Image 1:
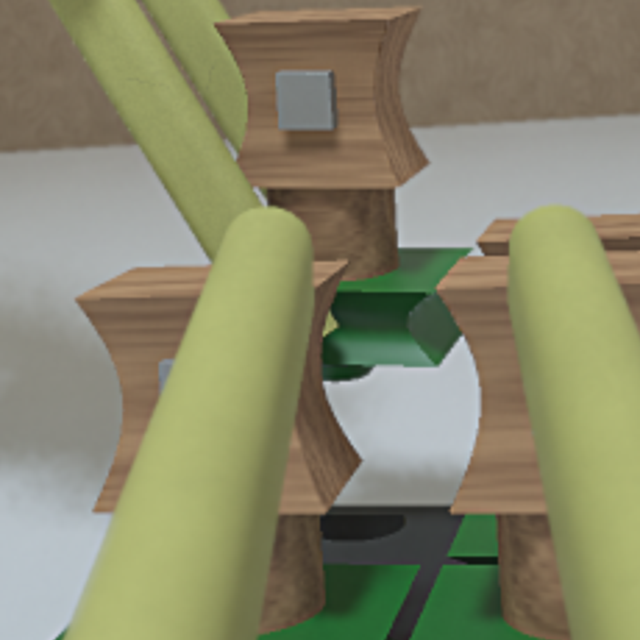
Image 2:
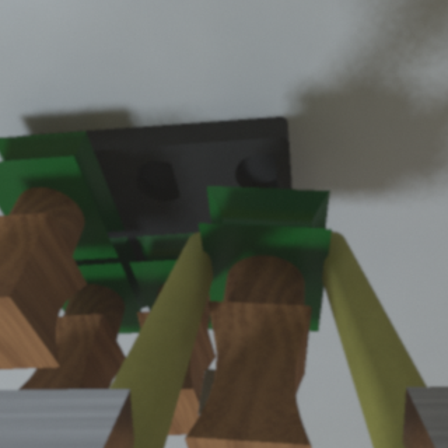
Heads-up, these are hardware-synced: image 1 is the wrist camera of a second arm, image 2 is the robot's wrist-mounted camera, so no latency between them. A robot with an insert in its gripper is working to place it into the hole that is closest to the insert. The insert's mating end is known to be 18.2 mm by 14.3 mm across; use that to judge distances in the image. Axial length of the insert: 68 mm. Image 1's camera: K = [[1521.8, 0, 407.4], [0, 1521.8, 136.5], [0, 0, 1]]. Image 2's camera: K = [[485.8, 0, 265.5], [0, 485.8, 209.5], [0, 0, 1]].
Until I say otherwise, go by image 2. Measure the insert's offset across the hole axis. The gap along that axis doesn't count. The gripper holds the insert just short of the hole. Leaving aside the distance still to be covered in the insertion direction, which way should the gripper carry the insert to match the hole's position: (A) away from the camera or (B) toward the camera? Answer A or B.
A

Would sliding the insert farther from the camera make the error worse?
No

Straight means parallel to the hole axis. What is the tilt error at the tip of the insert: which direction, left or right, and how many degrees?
Right, 4°

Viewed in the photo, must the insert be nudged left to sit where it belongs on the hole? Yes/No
Yes

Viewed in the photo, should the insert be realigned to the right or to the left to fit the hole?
Left

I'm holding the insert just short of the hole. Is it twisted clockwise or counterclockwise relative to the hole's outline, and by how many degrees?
Clockwise, 4 degrees.

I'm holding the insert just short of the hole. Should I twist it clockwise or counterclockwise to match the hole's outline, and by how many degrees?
Counterclockwise, 4 degrees.

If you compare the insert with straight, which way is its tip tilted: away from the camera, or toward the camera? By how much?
Toward the camera, 2 degrees

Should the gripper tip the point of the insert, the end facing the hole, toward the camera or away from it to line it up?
Away from it
